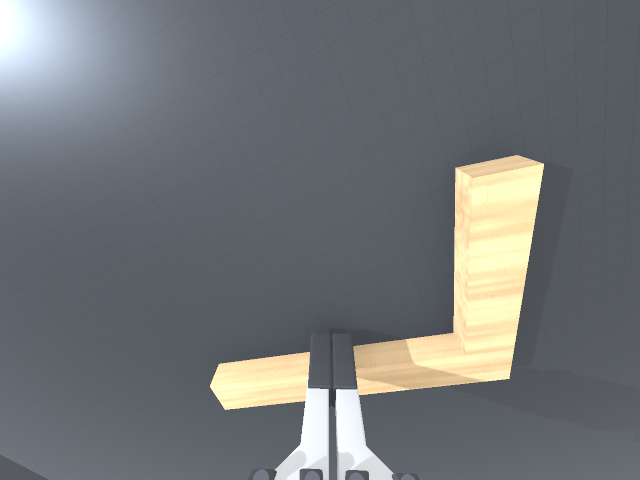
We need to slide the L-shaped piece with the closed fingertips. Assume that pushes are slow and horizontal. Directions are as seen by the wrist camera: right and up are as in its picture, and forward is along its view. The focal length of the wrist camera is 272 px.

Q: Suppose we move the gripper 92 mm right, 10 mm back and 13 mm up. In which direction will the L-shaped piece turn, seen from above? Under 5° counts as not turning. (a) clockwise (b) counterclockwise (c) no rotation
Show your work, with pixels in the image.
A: The push goes from [331, 343] to [534, 323].
In the image, it goes mostly right.
The center of mass is at [394, 339].
The push's line passes through the center of mass.
Pushing right, through the center of mass, slides it with almost no turn.
Answer: c
